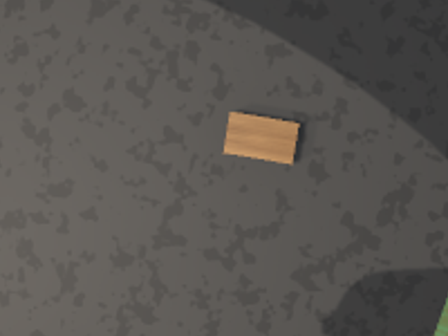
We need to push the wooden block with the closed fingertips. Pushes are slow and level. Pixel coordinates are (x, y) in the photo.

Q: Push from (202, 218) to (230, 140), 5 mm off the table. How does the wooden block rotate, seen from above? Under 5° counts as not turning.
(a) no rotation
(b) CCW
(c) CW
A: c
